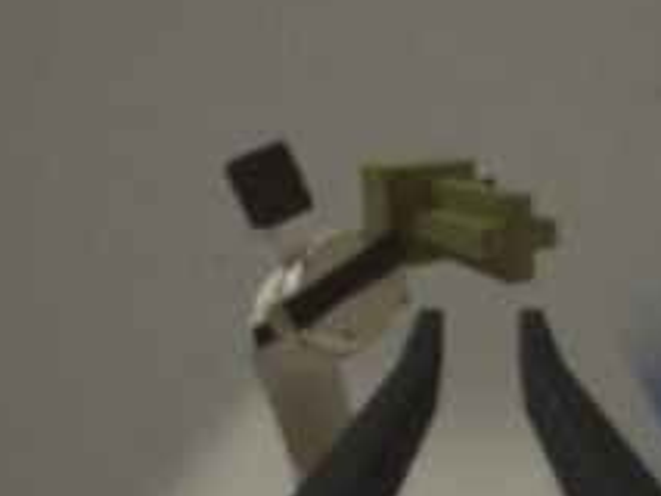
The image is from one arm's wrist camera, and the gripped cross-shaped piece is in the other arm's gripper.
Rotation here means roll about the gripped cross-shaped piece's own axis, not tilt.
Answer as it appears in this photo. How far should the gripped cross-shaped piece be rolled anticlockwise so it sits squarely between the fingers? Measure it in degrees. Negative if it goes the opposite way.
16
